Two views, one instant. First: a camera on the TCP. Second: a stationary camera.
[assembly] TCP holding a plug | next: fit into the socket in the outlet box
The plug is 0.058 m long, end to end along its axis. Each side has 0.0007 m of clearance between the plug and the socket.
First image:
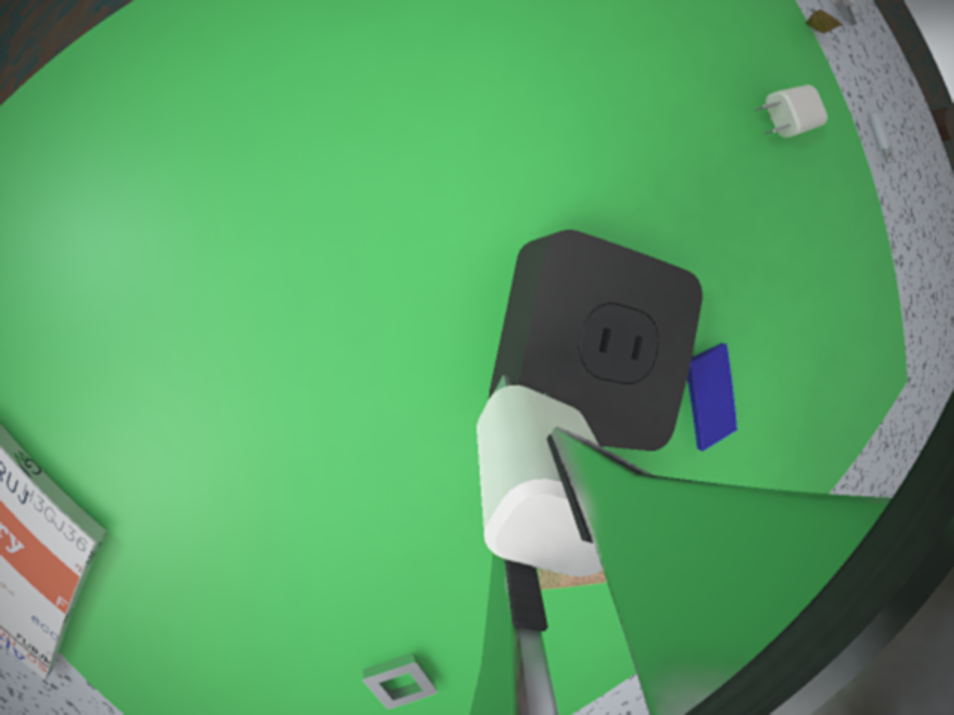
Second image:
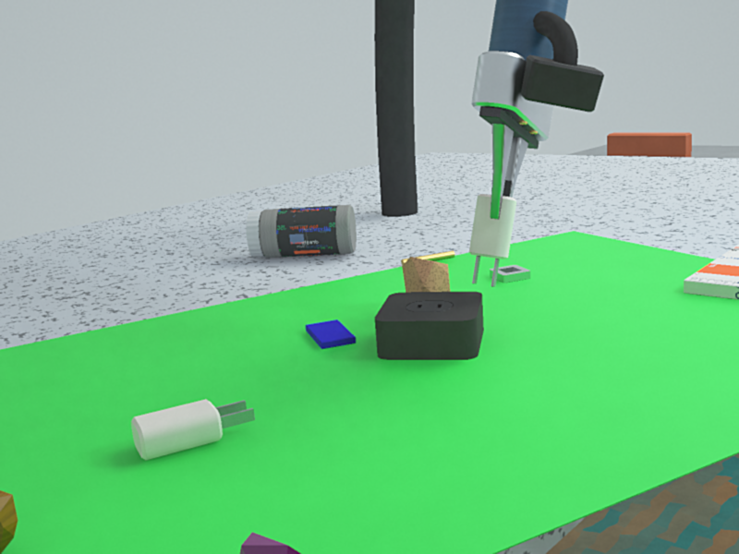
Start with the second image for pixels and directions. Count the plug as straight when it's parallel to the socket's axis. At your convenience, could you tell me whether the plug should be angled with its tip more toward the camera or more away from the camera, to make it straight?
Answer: Away

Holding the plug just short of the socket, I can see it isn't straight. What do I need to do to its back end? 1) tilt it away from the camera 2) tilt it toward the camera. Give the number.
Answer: 2

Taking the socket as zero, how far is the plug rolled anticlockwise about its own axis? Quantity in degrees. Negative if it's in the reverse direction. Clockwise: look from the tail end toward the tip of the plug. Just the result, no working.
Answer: -11

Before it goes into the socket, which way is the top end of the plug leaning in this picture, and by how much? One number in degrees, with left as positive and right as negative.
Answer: -11°

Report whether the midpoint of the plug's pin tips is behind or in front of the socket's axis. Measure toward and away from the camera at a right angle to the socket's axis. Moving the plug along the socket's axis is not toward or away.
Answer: Behind
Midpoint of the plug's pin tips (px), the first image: (521, 394)
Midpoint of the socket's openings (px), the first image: (621, 344)
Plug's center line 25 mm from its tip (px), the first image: (535, 438)
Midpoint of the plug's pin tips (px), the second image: (483, 285)
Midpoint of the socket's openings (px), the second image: (429, 306)
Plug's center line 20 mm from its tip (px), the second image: (488, 254)
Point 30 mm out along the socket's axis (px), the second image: (426, 260)
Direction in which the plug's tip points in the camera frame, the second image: [-0.15, 0.99, 0.05]
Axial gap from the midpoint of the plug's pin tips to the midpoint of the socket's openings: 7.7 mm
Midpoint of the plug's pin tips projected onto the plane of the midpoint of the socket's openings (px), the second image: (484, 296)
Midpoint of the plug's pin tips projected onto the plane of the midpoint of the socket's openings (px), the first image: (512, 389)
